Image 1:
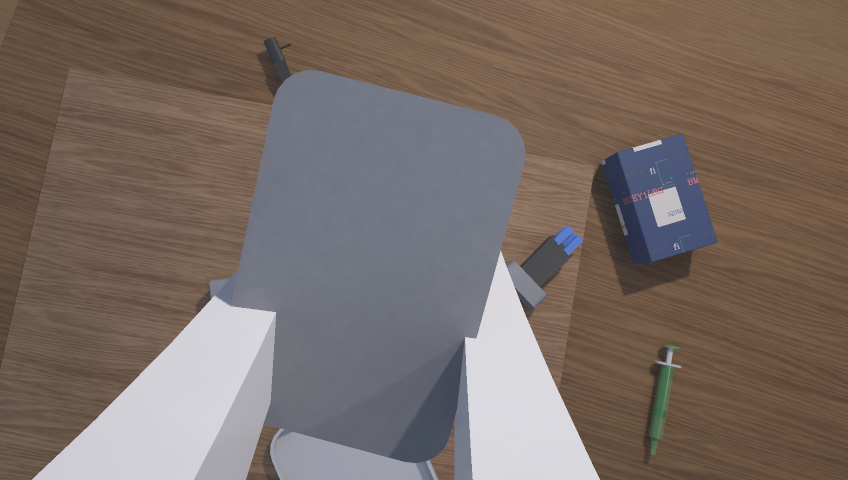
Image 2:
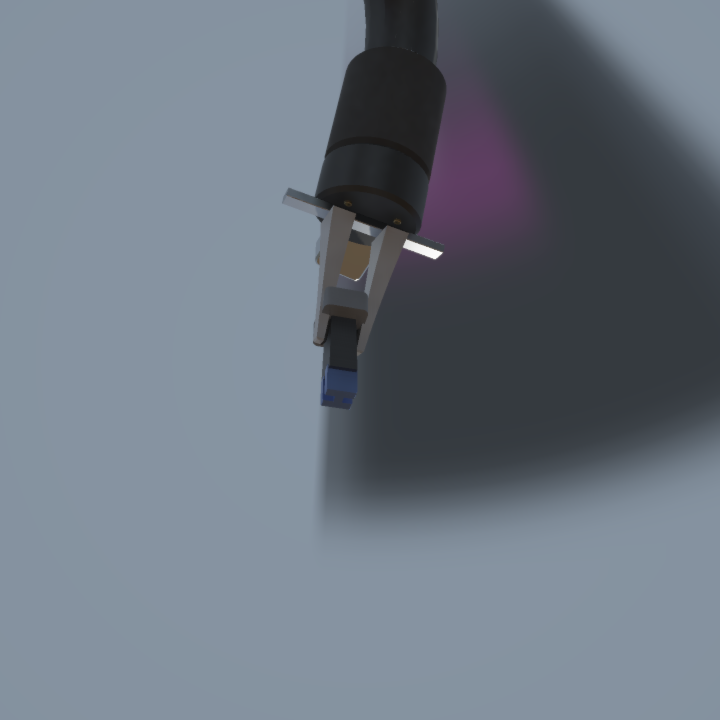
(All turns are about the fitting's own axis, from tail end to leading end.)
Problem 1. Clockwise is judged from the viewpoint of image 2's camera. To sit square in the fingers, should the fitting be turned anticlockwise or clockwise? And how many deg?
Clockwise, 8.6°

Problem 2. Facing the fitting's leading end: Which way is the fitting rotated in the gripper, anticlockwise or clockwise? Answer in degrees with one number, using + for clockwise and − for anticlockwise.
-8.6

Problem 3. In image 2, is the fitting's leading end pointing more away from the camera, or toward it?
Toward

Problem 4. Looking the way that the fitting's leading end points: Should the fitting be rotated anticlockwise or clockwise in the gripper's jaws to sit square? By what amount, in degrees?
Anticlockwise, 8.6°

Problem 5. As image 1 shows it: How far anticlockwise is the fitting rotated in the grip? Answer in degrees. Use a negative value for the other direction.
-8.6
